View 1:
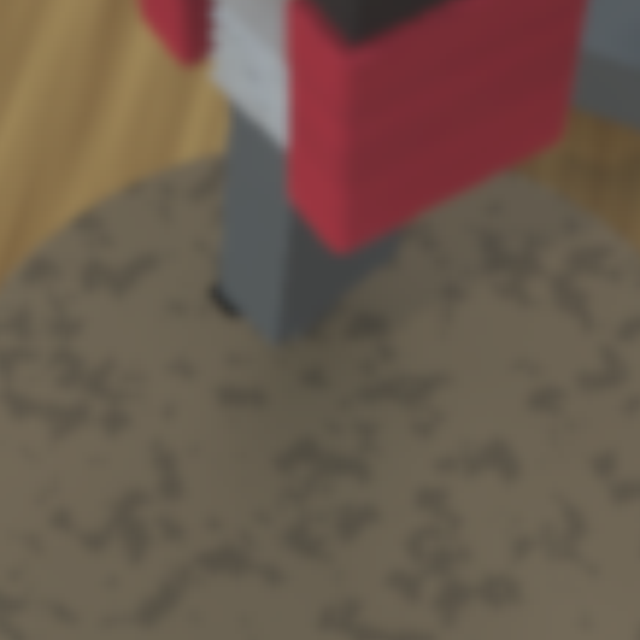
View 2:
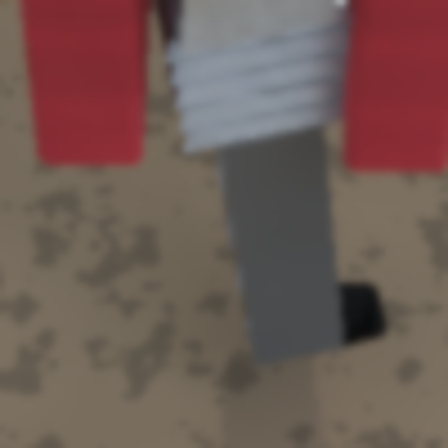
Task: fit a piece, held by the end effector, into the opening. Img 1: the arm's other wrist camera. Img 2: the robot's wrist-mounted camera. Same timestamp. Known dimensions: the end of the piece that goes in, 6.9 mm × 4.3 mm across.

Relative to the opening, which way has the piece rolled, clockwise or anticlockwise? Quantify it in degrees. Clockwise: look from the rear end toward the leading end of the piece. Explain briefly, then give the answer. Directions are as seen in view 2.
Across its leading end, its midline runs from (267, 334) to (311, 325)
Matched to the opening, that would run from (268, 335) to (311, 325)
So it's rolled about 1° clockwise
So: clockwise, 1°
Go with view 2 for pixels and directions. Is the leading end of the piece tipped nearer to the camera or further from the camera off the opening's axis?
further
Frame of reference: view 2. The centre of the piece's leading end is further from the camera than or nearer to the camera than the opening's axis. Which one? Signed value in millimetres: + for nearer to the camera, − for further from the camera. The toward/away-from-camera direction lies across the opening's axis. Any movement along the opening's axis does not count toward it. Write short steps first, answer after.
View 2: leading end at (289, 330), opening at (357, 312)
View 1: leading end at (303, 311), opening at (244, 287)
Let g be the gap along the axis, d the offset away from view 2's camera, and s the offset to the right in view 2
s ≈ -6.3 mm
In view 2 it looks -2.6 mm out along the axis: 0.63 g + 0.78 d + 0.02 s = -2.6
In view 1 it looks -2.7 mm out along the axis: 0.66 g - 0.29 d + 0.69 s = -2.7
Solving: g = 0.8 mm, d = -3.8 mm
So: 3.8
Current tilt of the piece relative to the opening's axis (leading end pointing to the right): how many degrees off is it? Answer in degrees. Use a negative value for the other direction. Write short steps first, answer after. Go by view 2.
Leading end at (289, 330)
30 mm back along its center line: (260, 101)
If it were straight, that would be at (316, 98)
The difference has a component of 55.1 px to the left
At about 12.17 px/mm, that's 55.1 / 12.17 = 4.5 mm
Its rear end leans asin(4.5 / 30) = 9° that way, so its leading end points to the right
So: 9
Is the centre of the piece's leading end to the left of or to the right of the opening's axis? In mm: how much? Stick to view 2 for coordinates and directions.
left, 6.3 mm
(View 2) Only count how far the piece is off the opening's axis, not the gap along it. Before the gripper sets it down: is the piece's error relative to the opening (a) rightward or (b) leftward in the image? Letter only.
b
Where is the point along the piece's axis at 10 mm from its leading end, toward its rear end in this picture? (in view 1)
(311, 253)
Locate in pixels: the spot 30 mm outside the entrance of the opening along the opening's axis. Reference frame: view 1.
(229, 58)
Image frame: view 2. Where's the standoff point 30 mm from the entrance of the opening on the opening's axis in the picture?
(396, 80)
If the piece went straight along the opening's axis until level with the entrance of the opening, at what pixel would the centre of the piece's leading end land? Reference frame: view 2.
(289, 335)
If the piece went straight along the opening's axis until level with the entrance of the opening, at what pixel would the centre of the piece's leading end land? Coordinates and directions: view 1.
(303, 316)
